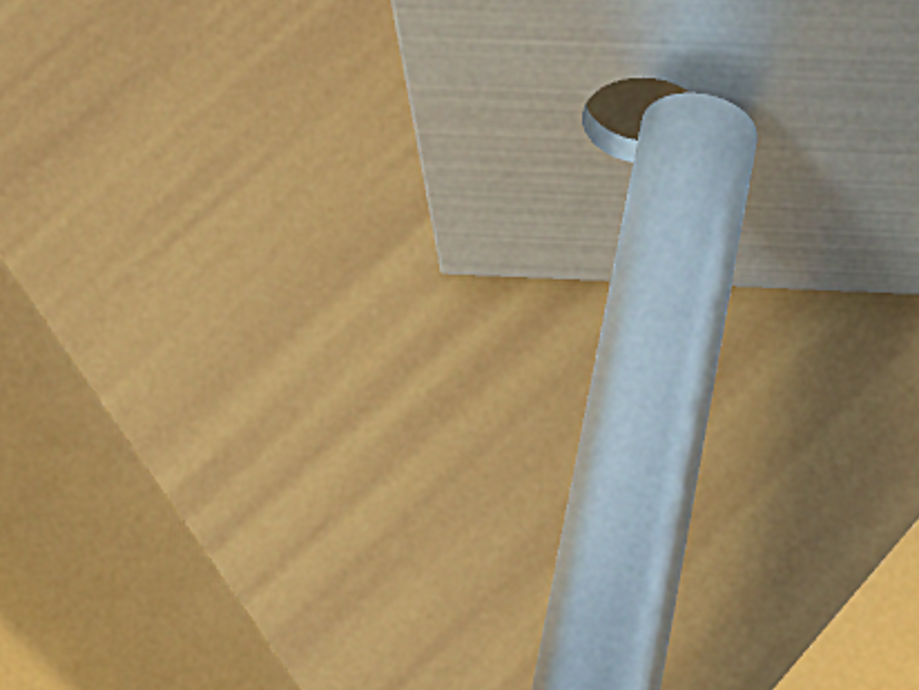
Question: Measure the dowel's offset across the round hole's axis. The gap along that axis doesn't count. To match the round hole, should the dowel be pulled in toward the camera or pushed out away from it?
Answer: Pushed out
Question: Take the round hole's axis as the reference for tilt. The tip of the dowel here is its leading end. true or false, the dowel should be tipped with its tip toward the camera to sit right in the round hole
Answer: false
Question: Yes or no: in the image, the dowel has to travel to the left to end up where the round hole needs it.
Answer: Yes
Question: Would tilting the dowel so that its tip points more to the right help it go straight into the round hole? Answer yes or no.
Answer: no
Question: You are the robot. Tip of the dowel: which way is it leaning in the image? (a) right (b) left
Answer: a
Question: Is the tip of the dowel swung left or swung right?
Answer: It's swung right.
